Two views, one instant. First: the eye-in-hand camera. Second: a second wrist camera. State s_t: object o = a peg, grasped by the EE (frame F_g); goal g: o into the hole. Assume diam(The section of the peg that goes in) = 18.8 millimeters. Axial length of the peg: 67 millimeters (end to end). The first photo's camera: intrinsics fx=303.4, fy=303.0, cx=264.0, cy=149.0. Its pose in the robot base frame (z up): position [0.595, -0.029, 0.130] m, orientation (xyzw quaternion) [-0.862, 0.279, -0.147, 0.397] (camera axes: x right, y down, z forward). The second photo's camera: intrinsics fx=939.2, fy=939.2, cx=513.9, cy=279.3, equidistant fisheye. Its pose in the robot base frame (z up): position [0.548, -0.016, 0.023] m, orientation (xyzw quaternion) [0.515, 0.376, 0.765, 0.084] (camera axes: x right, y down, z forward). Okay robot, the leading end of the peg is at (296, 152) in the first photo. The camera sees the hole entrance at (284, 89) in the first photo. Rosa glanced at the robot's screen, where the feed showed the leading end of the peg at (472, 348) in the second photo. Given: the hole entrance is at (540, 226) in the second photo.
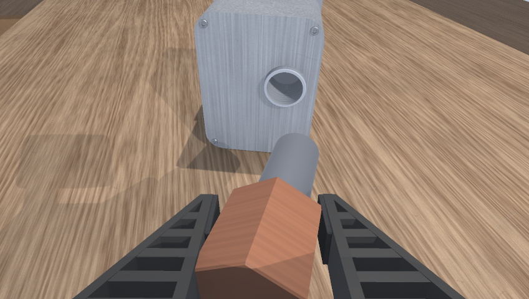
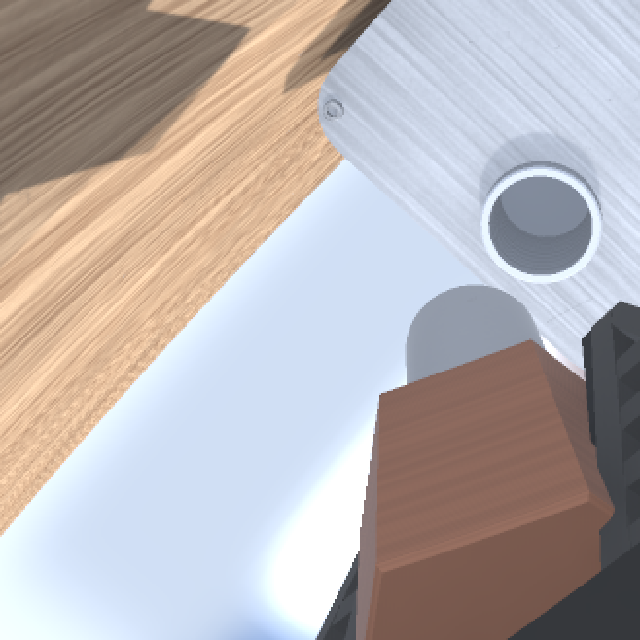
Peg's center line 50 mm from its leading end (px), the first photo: (265, 248)
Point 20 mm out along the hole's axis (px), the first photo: (282, 109)
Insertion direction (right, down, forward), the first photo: [0.10, -0.64, 0.77]
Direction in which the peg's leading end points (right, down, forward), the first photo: [0.26, -0.53, 0.81]
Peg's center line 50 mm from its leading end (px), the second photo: (516, 548)
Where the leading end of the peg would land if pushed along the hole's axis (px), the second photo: (502, 243)
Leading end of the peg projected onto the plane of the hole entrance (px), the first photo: (297, 95)
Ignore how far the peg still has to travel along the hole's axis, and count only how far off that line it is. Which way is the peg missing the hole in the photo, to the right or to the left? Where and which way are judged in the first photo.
It's missing it to the right.
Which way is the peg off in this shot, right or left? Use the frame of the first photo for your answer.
It's off to the right.
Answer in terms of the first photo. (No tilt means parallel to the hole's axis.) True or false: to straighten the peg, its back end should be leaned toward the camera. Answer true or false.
false
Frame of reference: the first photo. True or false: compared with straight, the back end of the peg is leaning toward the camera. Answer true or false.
true
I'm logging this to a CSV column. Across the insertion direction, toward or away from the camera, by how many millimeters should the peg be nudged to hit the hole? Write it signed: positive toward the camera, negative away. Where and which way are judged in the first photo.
3.1
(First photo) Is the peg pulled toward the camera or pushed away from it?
pushed
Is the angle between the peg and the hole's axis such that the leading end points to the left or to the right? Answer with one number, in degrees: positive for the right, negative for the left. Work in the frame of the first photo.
9
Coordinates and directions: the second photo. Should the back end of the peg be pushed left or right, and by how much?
Left, 10°
